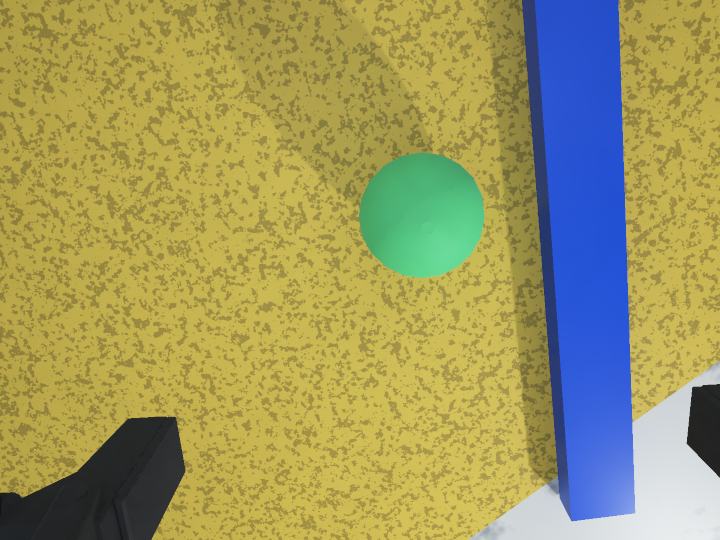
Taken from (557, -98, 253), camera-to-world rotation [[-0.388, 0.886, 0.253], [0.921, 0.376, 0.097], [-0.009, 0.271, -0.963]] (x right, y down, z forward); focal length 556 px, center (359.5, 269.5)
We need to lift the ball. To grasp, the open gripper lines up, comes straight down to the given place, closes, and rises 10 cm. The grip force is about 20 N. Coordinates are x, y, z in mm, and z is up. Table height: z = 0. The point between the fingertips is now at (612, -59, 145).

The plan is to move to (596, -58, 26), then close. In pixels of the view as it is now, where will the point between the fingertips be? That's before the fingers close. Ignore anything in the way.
(415, 243)

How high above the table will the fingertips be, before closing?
26 mm

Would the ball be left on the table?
No.
